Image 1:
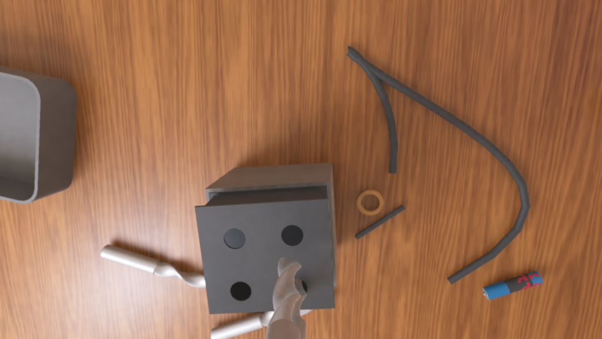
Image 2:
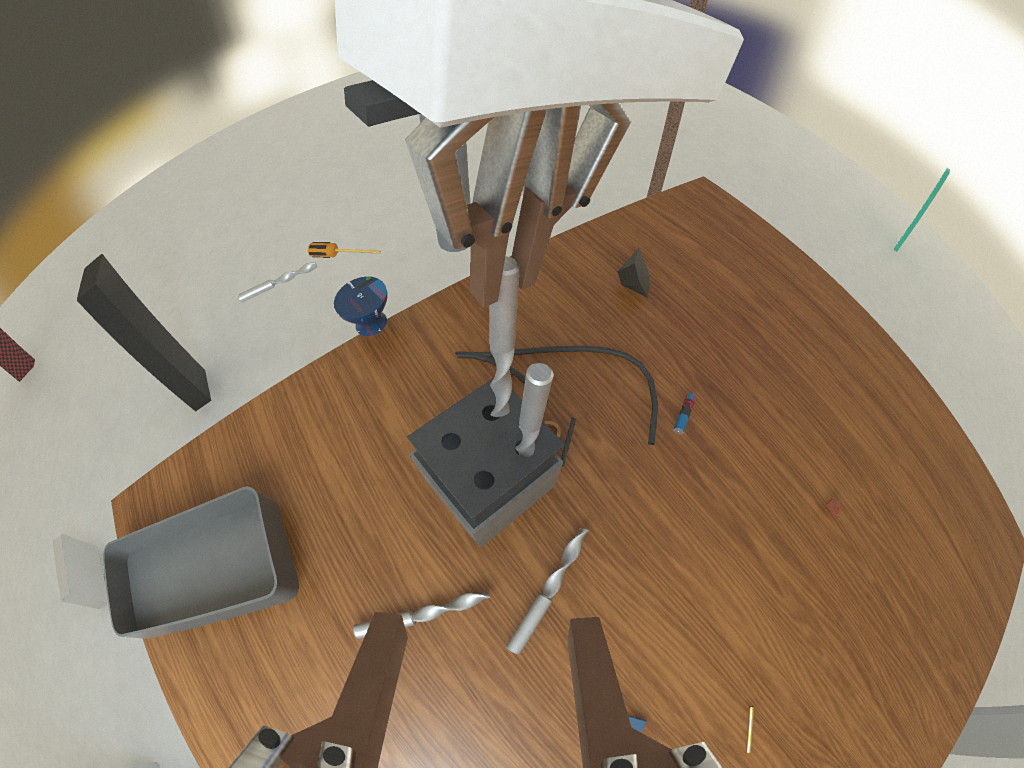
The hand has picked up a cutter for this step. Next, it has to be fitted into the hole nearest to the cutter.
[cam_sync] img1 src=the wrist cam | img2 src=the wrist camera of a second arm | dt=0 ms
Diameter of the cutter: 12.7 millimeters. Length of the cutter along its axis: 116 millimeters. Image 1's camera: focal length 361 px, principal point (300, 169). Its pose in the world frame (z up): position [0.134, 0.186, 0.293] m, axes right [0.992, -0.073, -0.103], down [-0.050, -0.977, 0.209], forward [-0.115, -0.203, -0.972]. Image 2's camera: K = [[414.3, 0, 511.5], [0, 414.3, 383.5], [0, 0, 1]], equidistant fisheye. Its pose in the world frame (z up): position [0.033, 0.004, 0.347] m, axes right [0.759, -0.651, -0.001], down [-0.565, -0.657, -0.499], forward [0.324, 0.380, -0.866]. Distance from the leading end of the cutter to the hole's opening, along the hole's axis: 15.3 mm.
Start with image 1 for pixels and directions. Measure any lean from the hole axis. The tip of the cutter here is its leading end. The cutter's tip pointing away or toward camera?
away
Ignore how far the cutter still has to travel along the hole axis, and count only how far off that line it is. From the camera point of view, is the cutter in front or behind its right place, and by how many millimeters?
Behind, 10.0 mm
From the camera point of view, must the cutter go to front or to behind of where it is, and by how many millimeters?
To front, 10.0 mm
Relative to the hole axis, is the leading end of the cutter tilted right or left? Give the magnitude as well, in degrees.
Left, 1°
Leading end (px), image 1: (289, 263)
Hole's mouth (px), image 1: (292, 235)
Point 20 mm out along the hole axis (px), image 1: (290, 250)
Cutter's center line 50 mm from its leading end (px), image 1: (285, 312)
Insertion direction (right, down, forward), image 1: [0.03, -0.21, 0.98]
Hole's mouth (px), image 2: (491, 412)
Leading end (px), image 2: (500, 412)
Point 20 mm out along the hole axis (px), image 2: (491, 397)
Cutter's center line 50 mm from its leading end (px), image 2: (501, 362)
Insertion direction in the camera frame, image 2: [-0.05, 0.54, 0.84]
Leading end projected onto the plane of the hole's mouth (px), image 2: (499, 423)
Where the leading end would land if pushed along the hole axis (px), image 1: (291, 251)
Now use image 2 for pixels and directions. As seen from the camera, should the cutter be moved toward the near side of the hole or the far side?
far
